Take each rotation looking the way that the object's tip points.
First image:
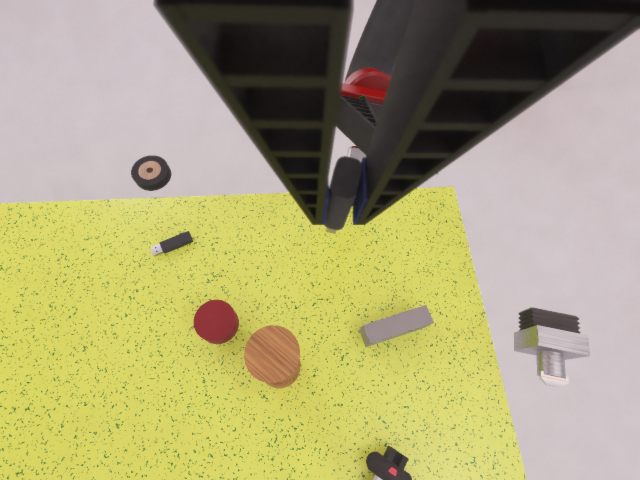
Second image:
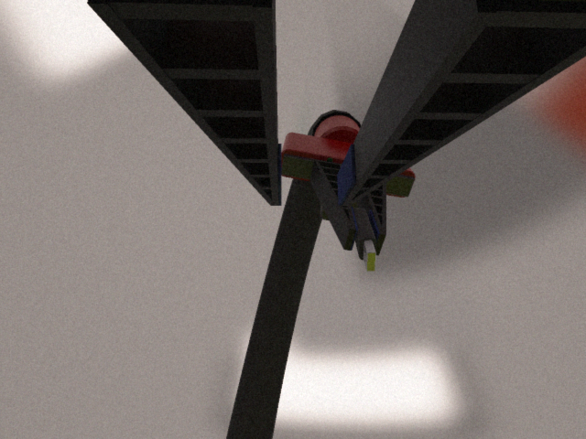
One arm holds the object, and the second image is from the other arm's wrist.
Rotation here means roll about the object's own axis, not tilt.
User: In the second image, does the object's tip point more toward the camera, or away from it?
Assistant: toward
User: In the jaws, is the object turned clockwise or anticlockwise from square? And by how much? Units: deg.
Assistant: clockwise, 14.1°
